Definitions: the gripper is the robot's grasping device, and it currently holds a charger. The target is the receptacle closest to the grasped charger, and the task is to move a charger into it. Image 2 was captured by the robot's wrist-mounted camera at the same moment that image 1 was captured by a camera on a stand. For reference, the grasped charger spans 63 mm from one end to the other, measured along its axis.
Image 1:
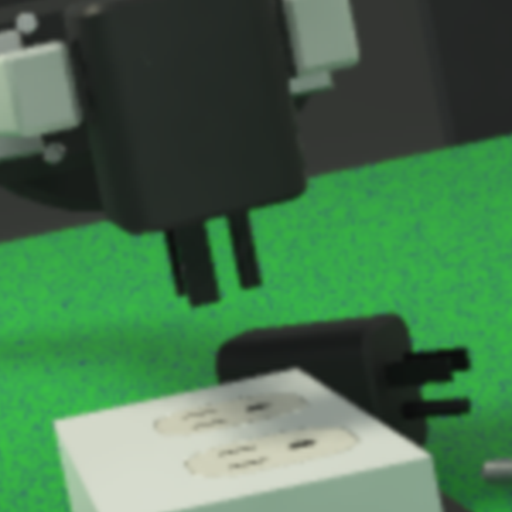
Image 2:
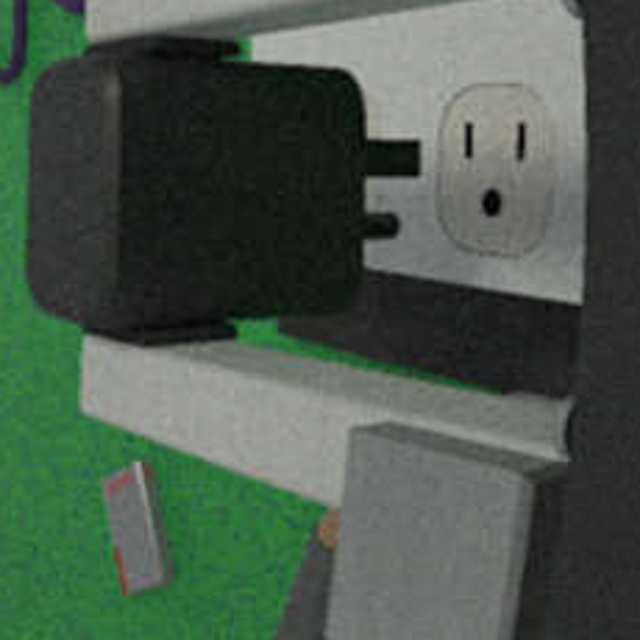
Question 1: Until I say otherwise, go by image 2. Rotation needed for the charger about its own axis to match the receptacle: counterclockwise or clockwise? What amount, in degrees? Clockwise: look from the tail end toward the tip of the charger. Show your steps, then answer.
Across its tip, its midline runs from (393, 239) to (395, 141)
Matched to the receptacle, that would run from (391, 238) to (396, 141)
So it's rolled about 3° counterclockwise
Answer: Clockwise, 3°
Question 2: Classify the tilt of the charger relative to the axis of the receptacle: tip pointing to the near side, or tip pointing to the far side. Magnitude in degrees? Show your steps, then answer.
Tip at (394, 190)
50 mm back along its center line: (140, 189)
If it were straight, that would be at (156, 194)
The difference has a component of 16.3 px to the far side
At about 3.77 px/mm, that's 16.3 / 3.77 = 4.3 mm
Its tail end leans asin(4.3 / 50) = 5° that way, so its tip points to the near side
Answer: Near side, 5°
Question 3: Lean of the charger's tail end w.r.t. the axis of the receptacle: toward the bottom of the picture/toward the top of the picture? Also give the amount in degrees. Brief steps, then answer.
Tip at (394, 190)
50 mm back along its center line: (140, 189)
If it were straight, that would be at (156, 194)
The difference has a component of 4.2 px toward the top of the picture
At about 6.89 px/mm, that's 4.2 / 6.89 = 0.6 mm
Its tail end leans asin(0.6 / 50) = 1° that way, so its tip points toward the bottom of the picture
Answer: Up, 1°
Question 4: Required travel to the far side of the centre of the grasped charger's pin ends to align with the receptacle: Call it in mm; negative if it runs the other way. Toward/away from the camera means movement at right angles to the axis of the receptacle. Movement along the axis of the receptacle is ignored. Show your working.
Image 2: tip at (394, 190), receptacle at (493, 170)
Image 1: tip at (223, 293), receptacle at (229, 413)
Let g be the gap along the axis, d the offset away from image 2's camera, and s the offset downward in image 2
s ≈ 3.2 mm
In image 2 it looks 17.3 mm out along the axis: 0.62 g + 0.78 d - 0.01 s = 17.3
In image 1 it looks 23.8 mm out along the axis: 0.98 g - 0.18 d + 0.04 s = 23.8
Solving: g = 24.6 mm, d = 2.6 mm
Answer: -2.6
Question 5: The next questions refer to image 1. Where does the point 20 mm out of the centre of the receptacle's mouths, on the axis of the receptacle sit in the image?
(209, 318)
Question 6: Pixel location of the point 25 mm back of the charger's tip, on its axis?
(199, 173)
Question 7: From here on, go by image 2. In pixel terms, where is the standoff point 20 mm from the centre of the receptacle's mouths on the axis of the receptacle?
(423, 170)
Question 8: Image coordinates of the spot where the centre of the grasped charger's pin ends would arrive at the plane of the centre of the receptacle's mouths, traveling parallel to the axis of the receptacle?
(482, 187)
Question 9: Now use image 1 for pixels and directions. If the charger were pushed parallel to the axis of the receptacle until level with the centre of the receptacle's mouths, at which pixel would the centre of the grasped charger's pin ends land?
(247, 411)
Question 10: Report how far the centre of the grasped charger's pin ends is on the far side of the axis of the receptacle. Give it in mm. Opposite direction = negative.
-1.9
